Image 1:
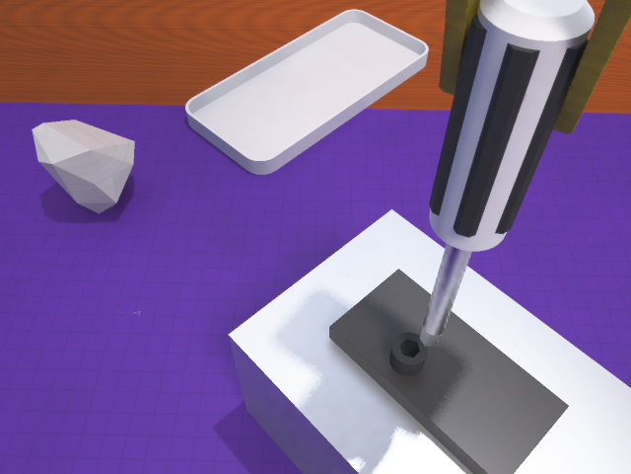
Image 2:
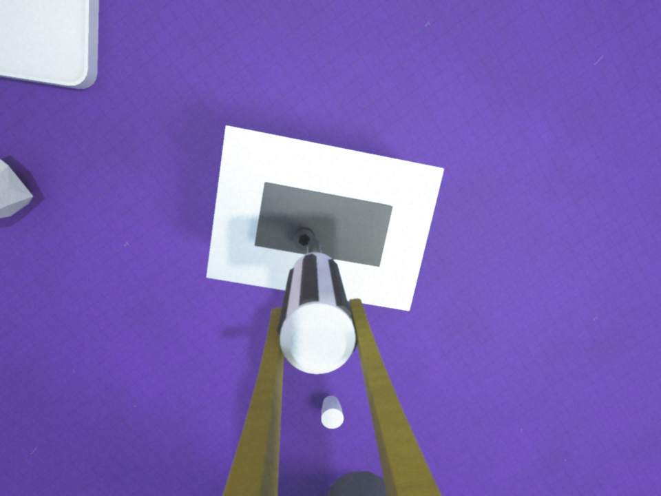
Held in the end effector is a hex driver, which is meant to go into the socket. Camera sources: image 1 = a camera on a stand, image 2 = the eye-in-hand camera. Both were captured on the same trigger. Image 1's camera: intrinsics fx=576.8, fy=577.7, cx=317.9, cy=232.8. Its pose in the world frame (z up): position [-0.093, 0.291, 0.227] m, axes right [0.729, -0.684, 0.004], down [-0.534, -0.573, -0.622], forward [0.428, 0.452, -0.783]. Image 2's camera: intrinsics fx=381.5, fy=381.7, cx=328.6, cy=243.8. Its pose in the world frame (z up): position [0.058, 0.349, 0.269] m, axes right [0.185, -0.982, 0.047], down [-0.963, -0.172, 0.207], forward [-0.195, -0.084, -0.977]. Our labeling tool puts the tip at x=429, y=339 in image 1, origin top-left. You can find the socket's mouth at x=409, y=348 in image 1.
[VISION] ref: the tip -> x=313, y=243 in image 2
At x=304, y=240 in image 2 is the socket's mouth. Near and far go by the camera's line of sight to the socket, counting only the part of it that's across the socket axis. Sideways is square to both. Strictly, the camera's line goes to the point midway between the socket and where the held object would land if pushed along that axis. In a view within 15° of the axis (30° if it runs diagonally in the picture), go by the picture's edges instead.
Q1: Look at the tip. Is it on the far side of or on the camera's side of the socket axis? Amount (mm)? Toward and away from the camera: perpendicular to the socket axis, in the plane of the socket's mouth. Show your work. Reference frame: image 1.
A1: Tip at x=429, y=339, socket at x=409, y=348
Gap along the axis ≈ 14.3 mm
Pushed straight in, it lands at x=424, y=356
Its miss has a component of 3.1 px towards the camera
Scale that way ≈ 2.23 px/mm
Offset = 3.1 / 2.23 = 1.4 mm
So: Camera's side, 1.4 mm

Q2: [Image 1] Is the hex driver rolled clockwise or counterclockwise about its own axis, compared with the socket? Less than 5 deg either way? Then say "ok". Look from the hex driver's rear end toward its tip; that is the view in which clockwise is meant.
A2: Counterclockwise

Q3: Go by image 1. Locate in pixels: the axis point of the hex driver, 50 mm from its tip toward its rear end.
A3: x=454, y=261

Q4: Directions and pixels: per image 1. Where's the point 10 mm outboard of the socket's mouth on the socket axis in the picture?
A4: x=413, y=336

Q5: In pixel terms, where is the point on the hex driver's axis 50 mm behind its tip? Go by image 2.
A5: x=314, y=264

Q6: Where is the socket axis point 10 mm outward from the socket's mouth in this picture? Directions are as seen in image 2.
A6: x=304, y=243

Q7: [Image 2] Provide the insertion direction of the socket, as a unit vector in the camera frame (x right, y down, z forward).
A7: [-0.05, -0.21, 0.98]

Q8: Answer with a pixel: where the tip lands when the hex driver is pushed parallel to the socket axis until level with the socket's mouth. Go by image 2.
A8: x=313, y=239

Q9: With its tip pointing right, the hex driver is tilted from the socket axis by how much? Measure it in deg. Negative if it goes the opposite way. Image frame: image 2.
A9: 0

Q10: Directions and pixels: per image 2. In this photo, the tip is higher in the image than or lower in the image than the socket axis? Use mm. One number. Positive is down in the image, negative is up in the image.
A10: -0.3

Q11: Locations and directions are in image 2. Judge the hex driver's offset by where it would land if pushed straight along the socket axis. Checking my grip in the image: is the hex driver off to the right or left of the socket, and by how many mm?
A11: Right, 6.3 mm

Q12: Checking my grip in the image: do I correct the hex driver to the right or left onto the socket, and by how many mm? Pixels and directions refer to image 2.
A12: Left, 6.3 mm
